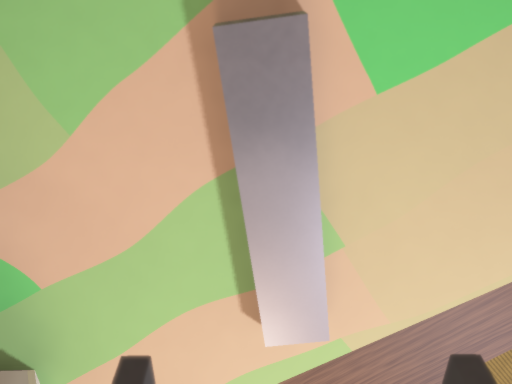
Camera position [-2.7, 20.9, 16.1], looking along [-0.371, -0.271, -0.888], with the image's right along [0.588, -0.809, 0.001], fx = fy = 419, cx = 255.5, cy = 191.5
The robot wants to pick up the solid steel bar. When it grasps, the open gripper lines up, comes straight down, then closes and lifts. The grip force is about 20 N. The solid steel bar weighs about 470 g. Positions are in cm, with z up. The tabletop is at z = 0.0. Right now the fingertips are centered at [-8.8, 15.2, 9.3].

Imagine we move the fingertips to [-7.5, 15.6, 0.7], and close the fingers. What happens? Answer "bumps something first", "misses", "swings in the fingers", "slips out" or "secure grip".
secure grip

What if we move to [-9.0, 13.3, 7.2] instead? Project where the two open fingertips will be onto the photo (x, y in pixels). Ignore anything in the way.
[226, 344] and [453, 343]

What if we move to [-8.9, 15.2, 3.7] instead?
[188, 240] and [375, 239]

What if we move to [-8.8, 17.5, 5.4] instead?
[119, 234] and [337, 233]

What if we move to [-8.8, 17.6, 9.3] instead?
[61, 332] and [364, 330]

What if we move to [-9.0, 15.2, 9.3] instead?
[152, 381] and [432, 379]

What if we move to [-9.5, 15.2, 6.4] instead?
[165, 307] and [384, 306]
